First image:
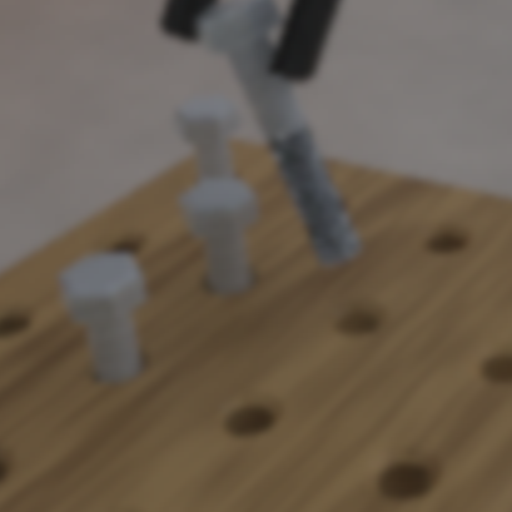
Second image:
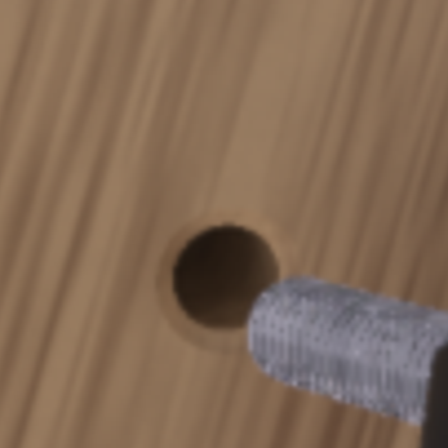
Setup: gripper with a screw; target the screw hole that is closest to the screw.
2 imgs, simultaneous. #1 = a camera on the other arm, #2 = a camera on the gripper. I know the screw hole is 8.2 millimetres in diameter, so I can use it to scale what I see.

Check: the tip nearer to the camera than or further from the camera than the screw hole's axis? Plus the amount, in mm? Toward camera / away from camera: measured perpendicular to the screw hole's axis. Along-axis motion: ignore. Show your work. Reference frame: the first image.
The first image: tip at [340, 254], screw hole at [356, 317]
The second image: tip at [292, 329], screw hole at [230, 280]
Let g be the gap along the axis, d the offset away from the first image's camera, and s the offset to the right in the first image
s ≈ -1.5 mm
In the first image it looks 10.9 mm out along the axis: 0.84 g + 0.54 d = 10.9
In the second image it looks 5.7 mm out along the axis: 0.24 g + 0.85 d - 0.47 s = 5.7
Solving: g = 11.2 mm, d = 2.7 mm
Answer: Further, 2.7 mm
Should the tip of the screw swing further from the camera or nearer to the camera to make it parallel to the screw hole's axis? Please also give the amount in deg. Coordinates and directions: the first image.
Further, 6°
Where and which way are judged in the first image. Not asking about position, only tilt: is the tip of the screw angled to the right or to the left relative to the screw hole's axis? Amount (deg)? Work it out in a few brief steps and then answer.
Tip at [340, 254]
30 mm back along its center line: [272, 101]
If it were straight, that would be at [323, 95]
The difference has a component of 52.0 px to the left
At about 6.07 px/mm, that's 52.0 / 6.07 = 8.6 mm
Its rear end leans asin(8.6 / 30) = 17° that way, so its tip points to the right
Answer: Right, 17°
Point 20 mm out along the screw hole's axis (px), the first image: [345, 216]
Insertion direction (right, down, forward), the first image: [0.11, 0.91, 0.41]
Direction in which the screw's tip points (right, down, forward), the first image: [0.39, 0.88, 0.28]
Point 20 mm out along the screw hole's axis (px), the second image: [285, 324]
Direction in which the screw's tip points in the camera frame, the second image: [-0.62, -0.08, 0.78]
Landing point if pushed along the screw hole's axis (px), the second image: [261, 304]
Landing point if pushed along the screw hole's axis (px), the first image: [346, 309]
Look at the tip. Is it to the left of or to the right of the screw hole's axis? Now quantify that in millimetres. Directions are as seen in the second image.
Right, 2.3 mm
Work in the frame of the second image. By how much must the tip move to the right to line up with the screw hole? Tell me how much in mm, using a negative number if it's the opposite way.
-2.3
